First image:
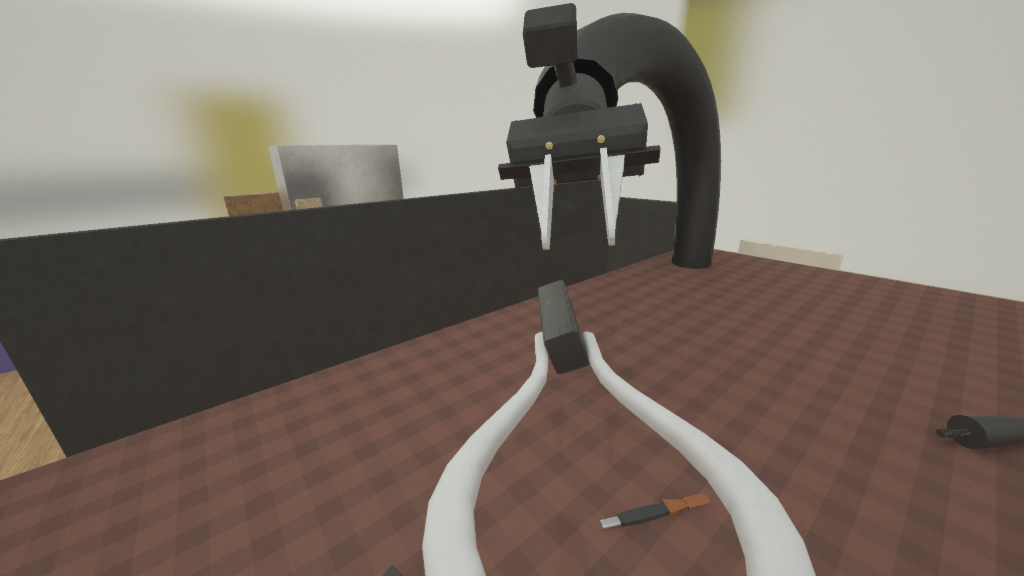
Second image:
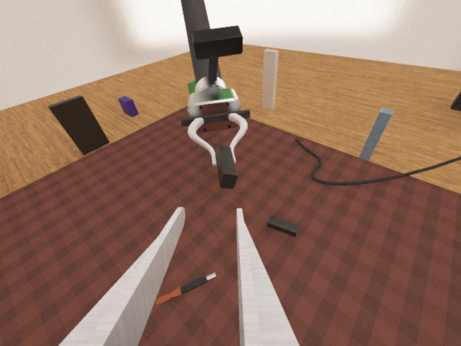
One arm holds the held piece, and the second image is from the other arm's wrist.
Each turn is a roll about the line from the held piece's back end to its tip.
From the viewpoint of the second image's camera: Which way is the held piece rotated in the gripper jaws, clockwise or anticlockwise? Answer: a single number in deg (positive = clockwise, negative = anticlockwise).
21
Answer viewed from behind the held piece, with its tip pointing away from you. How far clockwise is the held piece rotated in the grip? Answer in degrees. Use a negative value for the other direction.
-21
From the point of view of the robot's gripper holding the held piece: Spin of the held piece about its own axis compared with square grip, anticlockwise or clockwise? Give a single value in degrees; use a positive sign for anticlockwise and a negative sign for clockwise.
21
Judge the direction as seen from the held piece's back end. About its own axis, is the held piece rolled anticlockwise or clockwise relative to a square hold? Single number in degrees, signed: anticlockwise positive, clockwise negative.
21
